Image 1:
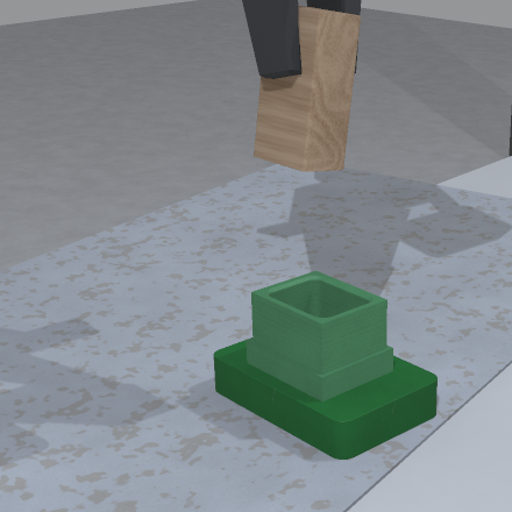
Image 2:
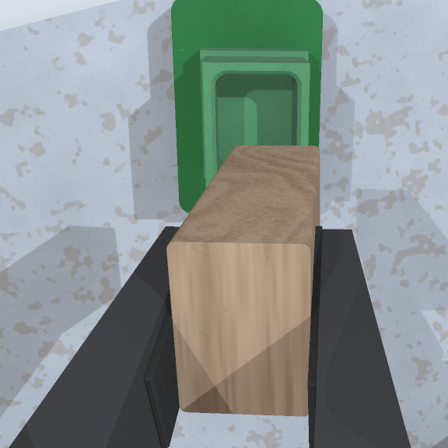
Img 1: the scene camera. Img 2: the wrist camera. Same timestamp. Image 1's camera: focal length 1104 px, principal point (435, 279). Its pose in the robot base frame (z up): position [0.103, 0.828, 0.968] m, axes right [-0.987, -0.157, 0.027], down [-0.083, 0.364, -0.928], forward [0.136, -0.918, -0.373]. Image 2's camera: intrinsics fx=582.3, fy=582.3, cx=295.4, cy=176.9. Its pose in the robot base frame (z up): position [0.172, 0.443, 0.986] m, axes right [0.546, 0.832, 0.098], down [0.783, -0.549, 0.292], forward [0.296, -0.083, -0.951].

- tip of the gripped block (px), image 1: (298, 163)
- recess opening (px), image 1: (318, 295)
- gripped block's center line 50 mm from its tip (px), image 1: (311, 33)
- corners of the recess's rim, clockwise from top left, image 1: (264, 292), (315, 275), (373, 299), (322, 318)
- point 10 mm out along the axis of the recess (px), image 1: (318, 272)
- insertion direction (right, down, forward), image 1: [-0.03, 0.93, 0.37]
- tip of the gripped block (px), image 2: (277, 203)
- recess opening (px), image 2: (256, 128)
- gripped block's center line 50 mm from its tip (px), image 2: (249, 303)
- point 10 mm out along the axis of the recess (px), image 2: (257, 135)
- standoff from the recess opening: 5.50 cm
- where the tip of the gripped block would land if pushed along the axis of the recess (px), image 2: (266, 149)
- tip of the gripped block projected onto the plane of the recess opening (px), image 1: (300, 292)
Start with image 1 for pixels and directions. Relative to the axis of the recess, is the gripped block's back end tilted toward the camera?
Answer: no
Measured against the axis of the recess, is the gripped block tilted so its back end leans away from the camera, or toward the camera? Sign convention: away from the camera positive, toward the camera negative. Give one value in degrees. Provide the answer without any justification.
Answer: 6
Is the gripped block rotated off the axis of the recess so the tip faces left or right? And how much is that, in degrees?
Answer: left, 7 deg
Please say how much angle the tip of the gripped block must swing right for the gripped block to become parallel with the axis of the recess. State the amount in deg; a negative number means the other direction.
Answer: 7
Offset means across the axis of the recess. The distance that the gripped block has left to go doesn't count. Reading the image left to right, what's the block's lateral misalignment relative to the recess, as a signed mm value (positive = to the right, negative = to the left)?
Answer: -7.3 mm
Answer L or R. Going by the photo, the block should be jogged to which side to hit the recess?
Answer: R
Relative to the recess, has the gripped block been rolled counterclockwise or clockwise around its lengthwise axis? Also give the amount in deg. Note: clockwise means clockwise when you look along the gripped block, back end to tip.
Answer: counterclockwise, 2 deg
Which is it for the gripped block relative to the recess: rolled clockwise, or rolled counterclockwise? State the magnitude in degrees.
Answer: counterclockwise, 2 deg
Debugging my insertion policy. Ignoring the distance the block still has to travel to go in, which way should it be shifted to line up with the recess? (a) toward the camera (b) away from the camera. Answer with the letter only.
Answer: a
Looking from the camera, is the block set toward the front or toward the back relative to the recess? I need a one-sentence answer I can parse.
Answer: It is set toward the back.
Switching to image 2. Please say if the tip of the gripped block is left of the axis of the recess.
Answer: no
